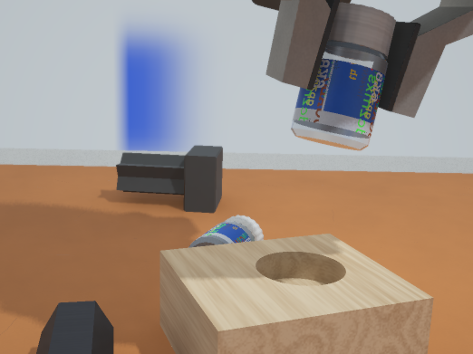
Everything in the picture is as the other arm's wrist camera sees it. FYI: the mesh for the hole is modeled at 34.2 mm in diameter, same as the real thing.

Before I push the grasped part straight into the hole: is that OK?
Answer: No. Swing the grasped part's rear end 10° left and 13° towards the camera, pivoting on its leading end. Shift the grasped part 7 mm left and 17 mm away from the camera. Then push it straight in.
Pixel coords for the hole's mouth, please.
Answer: (300, 267)
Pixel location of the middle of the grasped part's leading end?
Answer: (327, 143)
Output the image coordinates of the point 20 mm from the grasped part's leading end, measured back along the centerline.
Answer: (341, 84)
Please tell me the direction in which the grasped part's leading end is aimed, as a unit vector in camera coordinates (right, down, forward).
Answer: [-0.23, 0.97, 0.02]
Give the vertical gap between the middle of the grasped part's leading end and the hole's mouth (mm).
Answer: 51
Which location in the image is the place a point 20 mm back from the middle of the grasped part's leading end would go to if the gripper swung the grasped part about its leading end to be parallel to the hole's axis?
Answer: (331, 82)
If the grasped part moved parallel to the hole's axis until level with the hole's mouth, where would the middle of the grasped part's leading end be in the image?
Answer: (318, 287)
